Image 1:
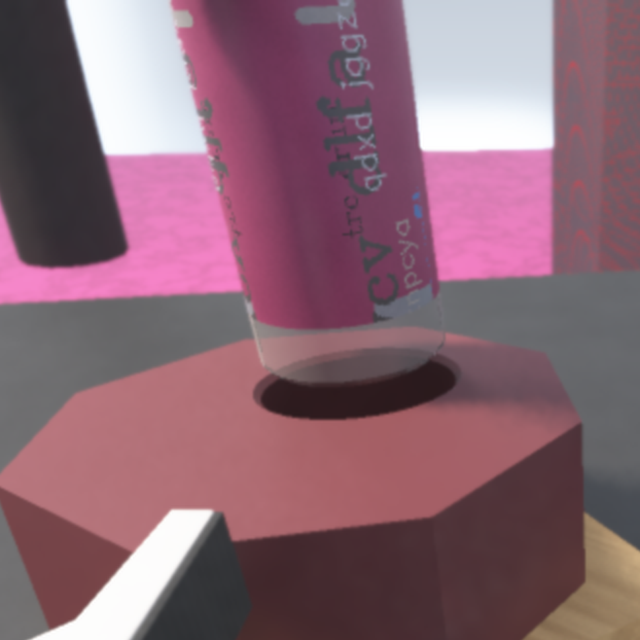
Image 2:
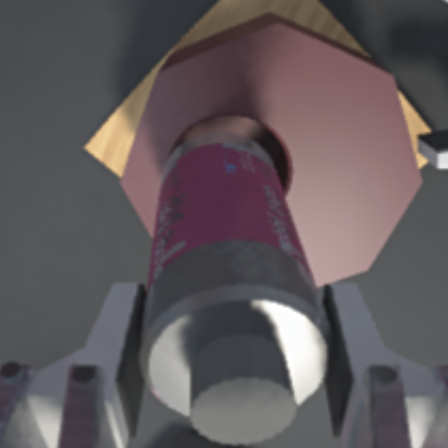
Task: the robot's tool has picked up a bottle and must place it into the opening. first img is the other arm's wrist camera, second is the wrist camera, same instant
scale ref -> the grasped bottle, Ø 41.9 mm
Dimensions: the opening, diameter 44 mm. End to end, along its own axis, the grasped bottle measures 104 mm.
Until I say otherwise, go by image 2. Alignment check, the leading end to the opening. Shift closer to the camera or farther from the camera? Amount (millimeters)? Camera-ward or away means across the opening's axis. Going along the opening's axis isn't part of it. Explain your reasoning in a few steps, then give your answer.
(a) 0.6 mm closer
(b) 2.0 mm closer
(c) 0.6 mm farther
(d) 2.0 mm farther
Image 2: leading end at (218, 183), opening at (229, 173)
Image 1: leading end at (356, 352), opening at (359, 379)
Let g be the gap along the axis, d the offset away from image 2's camera, and s the offset to the right in image 2
s ≈ -3.9 mm
In image 2 it looks 3.9 mm out along the axis: 0.4 g + 0.91 d + 0.02 s = 3.9
In image 1 it looks 6.5 mm out along the axis: 0.94 g + 0.17 d - 0.29 s = 6.5
Solving: g = 5.3 mm, d = 2.0 mm
=> b

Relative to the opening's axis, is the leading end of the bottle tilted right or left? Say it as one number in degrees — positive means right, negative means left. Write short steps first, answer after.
Leading end at (218, 183)
50 mm back along its center line: (226, 260)
If it were straight, that would be at (213, 260)
The difference has a component of 13.1 px right
At about 3.62 px/mm, that's 13.1 / 3.62 = 3.6 mm
Its back end leans asin(3.6 / 50) = 4° that way, so its leading end points left
=> -4
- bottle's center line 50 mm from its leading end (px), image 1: (312, 122)
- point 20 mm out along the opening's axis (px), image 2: (229, 197)
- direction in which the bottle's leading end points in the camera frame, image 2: [-0.07, -0.55, 0.83]
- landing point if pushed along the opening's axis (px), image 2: (219, 177)
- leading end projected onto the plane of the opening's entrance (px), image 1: (359, 373)
